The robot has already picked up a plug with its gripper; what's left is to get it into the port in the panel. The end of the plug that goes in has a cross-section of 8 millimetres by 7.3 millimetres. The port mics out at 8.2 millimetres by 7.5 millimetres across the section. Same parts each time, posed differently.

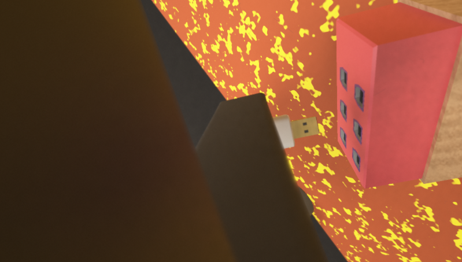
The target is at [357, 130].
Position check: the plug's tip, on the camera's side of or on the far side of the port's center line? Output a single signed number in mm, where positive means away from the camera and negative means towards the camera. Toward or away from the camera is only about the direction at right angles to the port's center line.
-4.3
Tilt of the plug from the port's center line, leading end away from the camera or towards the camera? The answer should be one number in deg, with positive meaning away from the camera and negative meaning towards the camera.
0
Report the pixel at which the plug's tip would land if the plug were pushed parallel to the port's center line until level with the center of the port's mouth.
[357, 116]

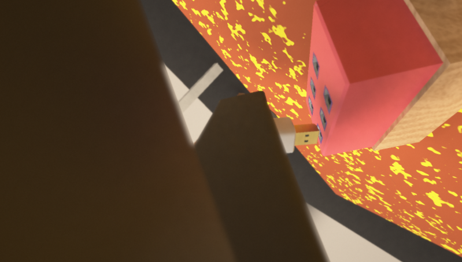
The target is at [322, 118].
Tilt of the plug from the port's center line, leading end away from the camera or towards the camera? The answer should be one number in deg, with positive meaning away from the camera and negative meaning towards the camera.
9
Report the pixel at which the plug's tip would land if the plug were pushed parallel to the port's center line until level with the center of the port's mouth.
[326, 130]

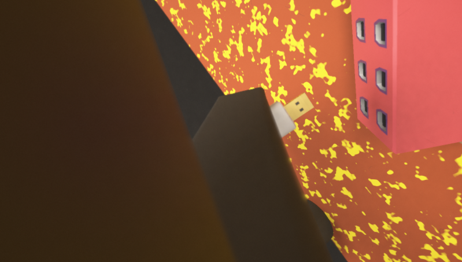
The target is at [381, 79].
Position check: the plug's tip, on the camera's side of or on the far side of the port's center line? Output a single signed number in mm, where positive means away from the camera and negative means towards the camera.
10.1
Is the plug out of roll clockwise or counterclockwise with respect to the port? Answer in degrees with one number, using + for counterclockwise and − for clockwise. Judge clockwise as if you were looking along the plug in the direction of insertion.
18
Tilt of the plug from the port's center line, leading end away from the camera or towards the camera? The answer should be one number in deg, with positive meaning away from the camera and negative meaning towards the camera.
4
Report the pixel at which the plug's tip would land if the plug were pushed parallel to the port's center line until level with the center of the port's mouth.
[371, 85]

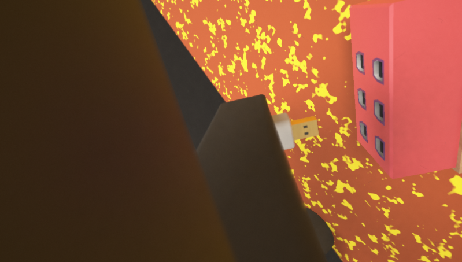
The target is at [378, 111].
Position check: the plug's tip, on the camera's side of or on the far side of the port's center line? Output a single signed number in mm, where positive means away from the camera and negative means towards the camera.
0.0
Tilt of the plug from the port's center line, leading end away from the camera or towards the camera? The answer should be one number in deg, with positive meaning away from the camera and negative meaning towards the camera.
0
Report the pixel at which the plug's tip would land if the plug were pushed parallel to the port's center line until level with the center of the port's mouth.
[378, 111]

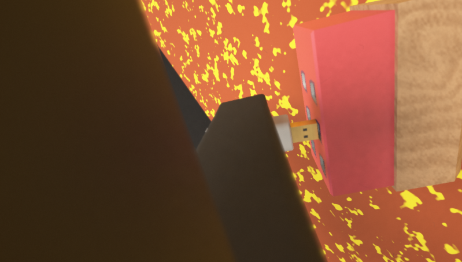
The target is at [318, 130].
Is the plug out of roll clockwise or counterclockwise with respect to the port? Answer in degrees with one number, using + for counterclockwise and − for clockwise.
0
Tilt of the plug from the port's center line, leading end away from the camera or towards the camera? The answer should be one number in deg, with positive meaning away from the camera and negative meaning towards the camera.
-3
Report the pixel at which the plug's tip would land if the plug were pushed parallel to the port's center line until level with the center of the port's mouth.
[317, 127]

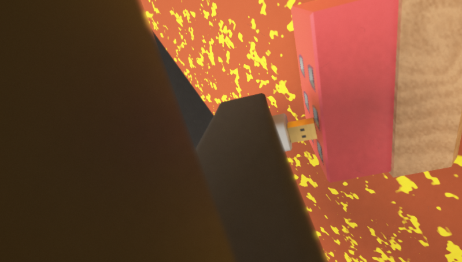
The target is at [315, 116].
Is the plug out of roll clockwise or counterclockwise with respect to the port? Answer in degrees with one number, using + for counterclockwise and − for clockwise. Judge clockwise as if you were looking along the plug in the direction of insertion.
0
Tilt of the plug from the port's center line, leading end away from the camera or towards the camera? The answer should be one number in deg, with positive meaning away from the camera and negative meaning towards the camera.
-10
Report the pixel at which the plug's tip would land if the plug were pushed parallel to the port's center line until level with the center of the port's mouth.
[318, 125]

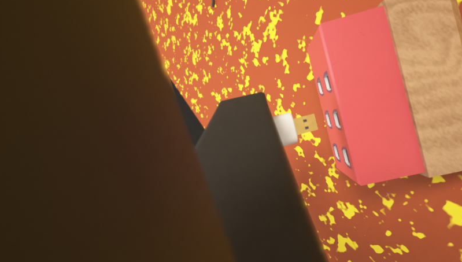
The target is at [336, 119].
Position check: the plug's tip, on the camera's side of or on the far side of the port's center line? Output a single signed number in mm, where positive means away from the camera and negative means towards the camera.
-0.7
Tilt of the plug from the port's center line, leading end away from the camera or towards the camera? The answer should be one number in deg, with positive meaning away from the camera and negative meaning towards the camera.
15
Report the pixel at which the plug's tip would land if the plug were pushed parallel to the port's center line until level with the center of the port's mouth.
[336, 116]
